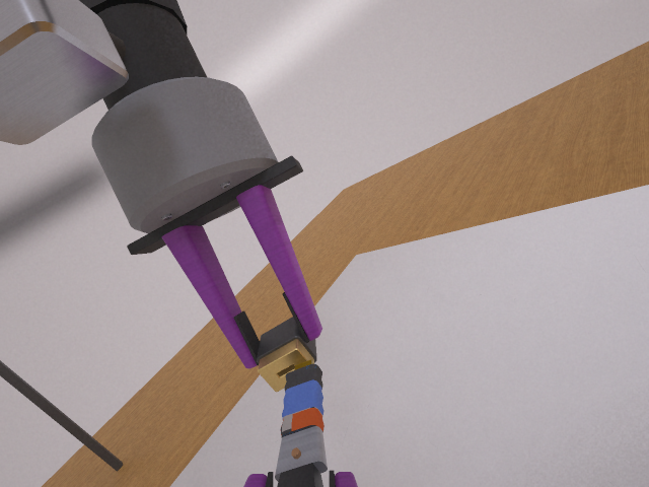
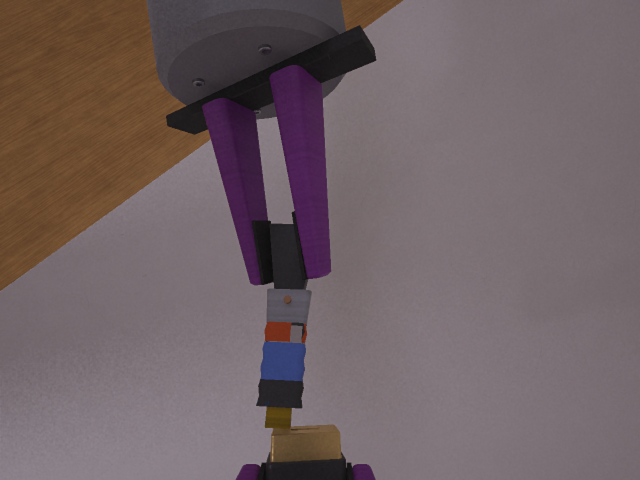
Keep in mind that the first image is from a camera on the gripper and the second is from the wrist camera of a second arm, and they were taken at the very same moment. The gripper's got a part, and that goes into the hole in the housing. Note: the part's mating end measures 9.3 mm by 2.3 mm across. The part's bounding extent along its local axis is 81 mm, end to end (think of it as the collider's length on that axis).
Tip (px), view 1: (304, 363)
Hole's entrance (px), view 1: (286, 371)
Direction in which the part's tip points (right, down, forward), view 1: [-0.03, -0.43, 0.90]
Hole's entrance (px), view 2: (305, 429)
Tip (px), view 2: (277, 428)
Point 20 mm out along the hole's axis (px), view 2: (304, 370)
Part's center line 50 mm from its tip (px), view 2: (289, 295)
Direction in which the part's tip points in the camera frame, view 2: [-0.05, 0.91, -0.41]
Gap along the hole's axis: 1 mm
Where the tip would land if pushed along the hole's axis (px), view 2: (277, 429)
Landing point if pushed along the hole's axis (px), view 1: (304, 363)

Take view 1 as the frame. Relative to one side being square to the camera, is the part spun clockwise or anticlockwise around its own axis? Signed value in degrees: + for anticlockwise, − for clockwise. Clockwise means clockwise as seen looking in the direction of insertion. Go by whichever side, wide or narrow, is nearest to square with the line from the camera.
+28

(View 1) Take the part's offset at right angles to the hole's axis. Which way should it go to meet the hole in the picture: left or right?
Left

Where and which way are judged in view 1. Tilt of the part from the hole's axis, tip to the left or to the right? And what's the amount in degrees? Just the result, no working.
Right, 2°

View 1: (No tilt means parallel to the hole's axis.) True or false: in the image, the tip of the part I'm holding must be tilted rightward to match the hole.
False

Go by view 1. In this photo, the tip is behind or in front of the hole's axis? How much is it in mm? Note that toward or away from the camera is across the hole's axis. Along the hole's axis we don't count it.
In front, 5 mm

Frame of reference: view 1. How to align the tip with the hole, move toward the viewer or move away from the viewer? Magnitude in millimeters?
Away, 5 mm

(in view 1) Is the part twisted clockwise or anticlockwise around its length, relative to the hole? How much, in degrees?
Clockwise, 7°

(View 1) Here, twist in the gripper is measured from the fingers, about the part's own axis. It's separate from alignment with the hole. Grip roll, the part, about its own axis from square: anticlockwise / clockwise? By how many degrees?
Anticlockwise, 25°

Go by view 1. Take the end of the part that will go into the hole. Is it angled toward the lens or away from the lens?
Toward the lens

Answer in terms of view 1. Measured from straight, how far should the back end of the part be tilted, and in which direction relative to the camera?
5°, toward the camera
